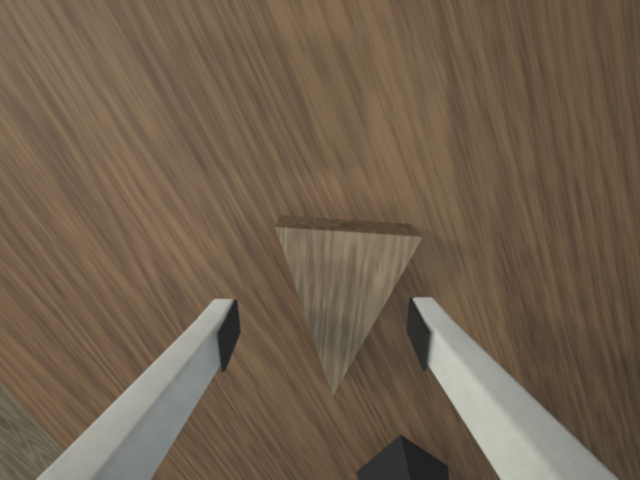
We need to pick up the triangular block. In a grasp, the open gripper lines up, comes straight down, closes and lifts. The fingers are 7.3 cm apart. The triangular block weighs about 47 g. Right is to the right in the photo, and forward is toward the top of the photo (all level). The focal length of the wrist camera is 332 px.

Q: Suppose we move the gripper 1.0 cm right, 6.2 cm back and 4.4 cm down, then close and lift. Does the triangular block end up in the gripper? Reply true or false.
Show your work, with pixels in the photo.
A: Open fingertips: [279, 364] and [397, 364]
Their height above the table: 0.3 cm
Way in: clear.
The fingers overlap it by 1.9 cm from their tips.
Width at the pads: 0.9 cm
Once gripped, the pads press on it about 20° from head-on.
Weight: about 47 g
Center of mass: [341, 283], 5.8 cm horizontally from the middle of where it's gripped
The pads can hold that.
Answer: true

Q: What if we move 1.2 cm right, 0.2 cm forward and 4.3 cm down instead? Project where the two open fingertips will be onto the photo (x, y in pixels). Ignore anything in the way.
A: [278, 271] and [409, 270]

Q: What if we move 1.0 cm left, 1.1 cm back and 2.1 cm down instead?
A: [231, 313] and [375, 312]
